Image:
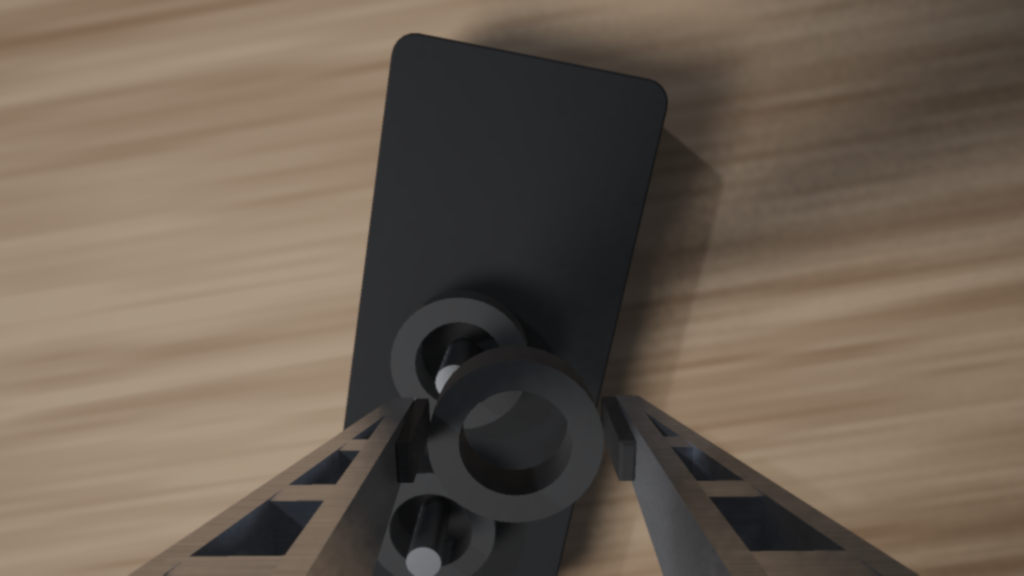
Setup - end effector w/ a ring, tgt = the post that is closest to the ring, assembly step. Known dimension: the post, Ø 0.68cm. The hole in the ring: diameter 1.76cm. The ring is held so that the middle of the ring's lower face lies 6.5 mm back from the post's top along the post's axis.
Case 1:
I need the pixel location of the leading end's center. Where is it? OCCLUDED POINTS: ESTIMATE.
[515, 422]

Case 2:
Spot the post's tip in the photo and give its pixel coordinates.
[454, 383]

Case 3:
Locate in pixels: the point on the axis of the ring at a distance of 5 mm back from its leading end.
[515, 437]

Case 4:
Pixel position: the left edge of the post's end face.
[435, 380]

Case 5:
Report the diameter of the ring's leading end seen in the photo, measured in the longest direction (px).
161 px

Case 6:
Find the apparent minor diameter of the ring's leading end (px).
149 px

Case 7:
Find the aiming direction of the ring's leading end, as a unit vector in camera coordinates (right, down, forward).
[0.00, -0.20, 0.98]

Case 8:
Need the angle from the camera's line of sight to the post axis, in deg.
23°

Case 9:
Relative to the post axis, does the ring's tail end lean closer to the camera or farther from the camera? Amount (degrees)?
0°

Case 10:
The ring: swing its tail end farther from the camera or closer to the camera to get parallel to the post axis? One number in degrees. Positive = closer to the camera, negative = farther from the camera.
0

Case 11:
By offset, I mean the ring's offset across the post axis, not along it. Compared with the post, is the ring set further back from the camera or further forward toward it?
Further back

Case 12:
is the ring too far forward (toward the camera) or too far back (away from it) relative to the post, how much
too far back, 2.9 mm
